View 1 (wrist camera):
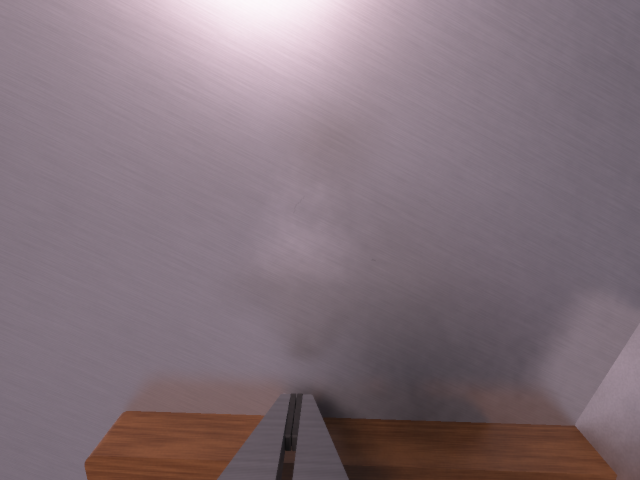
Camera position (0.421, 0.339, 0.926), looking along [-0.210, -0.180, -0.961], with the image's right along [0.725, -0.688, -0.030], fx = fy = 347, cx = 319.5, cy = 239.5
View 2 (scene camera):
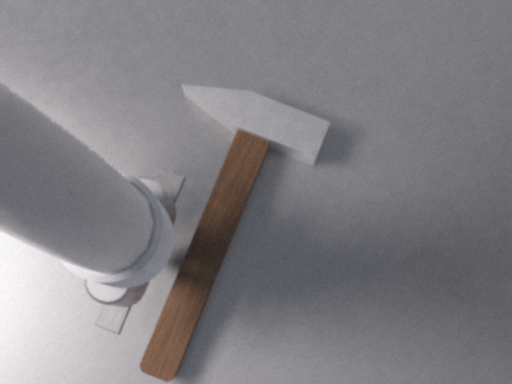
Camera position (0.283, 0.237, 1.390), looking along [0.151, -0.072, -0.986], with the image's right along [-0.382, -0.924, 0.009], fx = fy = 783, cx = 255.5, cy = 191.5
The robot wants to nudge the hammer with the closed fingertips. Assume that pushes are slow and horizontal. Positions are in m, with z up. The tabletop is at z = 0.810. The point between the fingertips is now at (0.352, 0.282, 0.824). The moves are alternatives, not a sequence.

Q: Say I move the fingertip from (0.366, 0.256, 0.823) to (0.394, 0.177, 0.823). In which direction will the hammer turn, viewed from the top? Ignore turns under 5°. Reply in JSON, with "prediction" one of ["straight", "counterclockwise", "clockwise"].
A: {"prediction": "counterclockwise"}

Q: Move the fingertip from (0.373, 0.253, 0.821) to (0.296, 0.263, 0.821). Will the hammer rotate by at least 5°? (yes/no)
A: yes

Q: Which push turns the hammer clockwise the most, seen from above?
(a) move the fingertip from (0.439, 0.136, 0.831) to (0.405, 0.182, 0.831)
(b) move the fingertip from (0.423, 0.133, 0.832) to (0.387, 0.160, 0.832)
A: (b)
